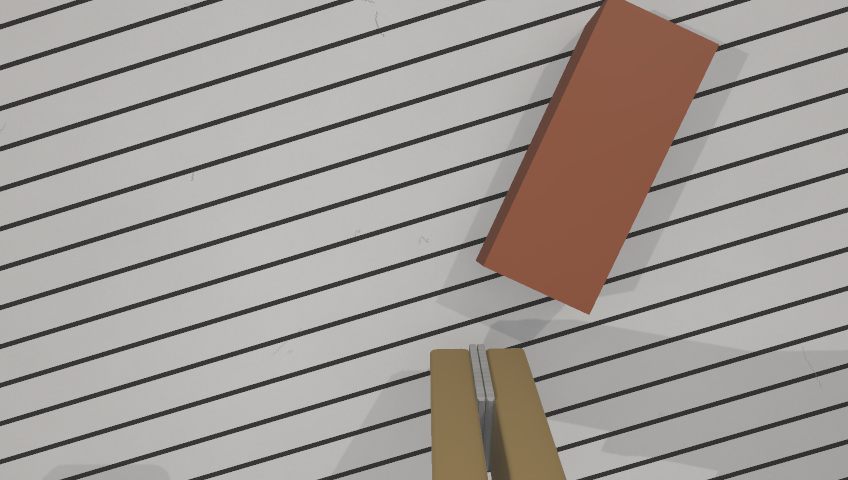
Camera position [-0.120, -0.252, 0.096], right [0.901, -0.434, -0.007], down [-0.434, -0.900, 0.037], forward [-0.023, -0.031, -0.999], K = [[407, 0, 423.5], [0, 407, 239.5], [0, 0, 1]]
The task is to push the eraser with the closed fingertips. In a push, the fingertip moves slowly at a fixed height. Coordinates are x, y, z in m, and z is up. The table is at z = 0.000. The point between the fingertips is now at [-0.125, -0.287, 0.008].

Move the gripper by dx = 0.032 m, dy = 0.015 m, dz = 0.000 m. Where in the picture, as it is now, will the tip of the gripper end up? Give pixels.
[576, 252]

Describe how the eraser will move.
It slides, and turns counterclockwise by about 15° (seen from above).
